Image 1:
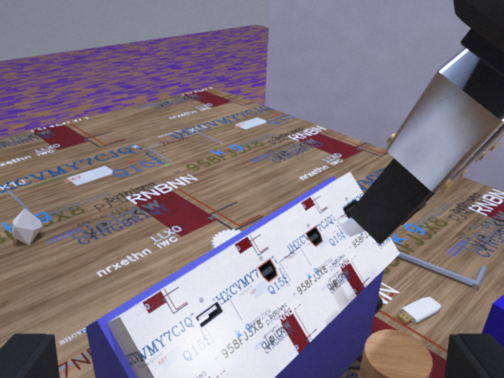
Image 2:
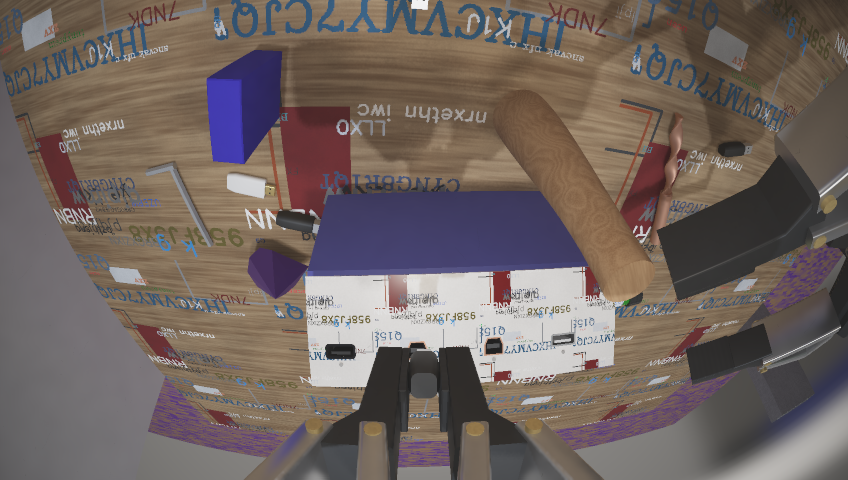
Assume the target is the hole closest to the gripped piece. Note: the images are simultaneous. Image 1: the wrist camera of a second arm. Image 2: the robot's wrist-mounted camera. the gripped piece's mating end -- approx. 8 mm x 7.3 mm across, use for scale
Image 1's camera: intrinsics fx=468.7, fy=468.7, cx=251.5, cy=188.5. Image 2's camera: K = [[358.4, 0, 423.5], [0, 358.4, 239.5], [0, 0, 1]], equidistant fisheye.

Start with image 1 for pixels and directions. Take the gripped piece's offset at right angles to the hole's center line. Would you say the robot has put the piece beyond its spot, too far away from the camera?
No
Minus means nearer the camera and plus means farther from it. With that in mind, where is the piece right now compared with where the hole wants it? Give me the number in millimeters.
-1.8 mm
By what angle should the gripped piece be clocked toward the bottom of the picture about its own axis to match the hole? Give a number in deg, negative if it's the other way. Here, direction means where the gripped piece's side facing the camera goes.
+1.7
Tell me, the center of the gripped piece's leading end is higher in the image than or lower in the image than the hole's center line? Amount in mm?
lower, 3.0 mm
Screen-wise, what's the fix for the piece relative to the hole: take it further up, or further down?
Take it further up on the screen.
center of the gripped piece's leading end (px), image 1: (348, 228)
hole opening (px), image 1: (314, 236)
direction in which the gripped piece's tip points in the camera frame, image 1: [-0.59, 0.38, 0.71]
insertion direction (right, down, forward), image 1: [-0.56, 0.38, 0.74]
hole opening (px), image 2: (417, 350)
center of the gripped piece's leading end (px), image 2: (423, 357)
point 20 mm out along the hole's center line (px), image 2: (418, 361)
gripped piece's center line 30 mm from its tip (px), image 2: (423, 377)
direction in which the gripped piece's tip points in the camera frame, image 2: [0.00, 0.09, 1.00]
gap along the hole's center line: 23.8 mm
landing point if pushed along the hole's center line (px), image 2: (421, 344)
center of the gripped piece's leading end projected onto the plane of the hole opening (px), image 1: (315, 243)
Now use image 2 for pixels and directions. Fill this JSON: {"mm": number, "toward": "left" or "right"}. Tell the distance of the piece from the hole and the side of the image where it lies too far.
{"mm": 2.1, "toward": "right"}
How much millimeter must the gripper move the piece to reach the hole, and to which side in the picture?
2.1 mm to the left
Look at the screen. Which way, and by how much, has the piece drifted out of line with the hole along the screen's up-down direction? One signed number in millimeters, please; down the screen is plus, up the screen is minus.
-2.8 mm
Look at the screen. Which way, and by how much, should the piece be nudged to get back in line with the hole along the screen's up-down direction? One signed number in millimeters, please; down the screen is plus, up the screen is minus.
+2.8 mm
